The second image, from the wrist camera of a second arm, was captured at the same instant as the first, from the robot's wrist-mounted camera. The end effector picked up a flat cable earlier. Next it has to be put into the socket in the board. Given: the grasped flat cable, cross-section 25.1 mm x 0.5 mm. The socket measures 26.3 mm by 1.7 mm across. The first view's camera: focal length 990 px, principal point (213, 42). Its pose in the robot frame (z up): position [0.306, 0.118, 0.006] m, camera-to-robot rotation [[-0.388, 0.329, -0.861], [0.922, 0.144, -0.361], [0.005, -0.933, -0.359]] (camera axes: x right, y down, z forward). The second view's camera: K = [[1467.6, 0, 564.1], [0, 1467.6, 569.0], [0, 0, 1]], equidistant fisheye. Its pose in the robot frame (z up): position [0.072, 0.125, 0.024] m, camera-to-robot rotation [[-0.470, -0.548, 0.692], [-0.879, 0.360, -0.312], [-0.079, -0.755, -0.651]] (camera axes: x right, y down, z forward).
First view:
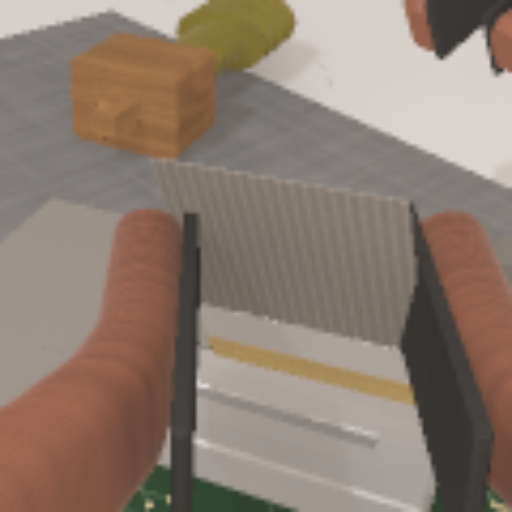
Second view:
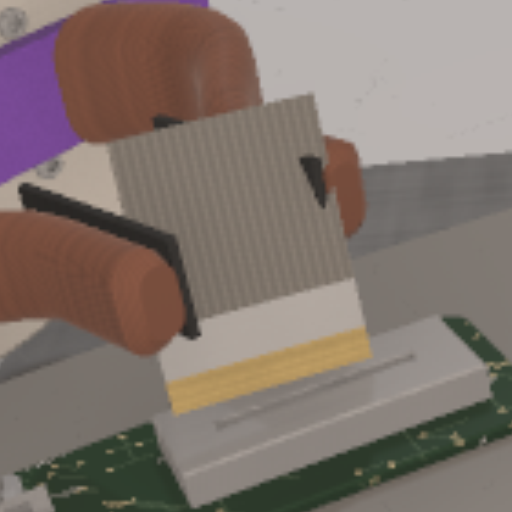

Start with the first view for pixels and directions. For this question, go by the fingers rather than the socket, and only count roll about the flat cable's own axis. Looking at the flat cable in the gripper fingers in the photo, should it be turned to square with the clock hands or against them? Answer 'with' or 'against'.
against
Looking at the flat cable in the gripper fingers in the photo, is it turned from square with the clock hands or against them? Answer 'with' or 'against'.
with
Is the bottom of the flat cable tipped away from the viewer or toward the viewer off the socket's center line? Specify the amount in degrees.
18.8° away
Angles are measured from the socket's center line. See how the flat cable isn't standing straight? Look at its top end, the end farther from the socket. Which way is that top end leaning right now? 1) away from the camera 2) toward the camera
2
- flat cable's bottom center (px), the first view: (317, 379)
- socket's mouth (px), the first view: (261, 407)
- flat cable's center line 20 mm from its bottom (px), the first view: (292, 266)
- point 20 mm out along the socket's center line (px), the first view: (265, 256)
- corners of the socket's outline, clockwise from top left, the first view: (159, 372), (377, 436), (373, 446), (153, 381)
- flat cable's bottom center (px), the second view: (274, 385)
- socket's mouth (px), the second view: (316, 388)
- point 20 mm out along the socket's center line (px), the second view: (287, 246)
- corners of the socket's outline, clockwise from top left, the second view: (215, 421), (411, 351), (416, 357), (219, 428)
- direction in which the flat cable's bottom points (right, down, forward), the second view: [0.19, 0.92, 0.35]
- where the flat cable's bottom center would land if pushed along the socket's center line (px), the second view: (280, 413)
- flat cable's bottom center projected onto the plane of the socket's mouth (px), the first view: (315, 408)
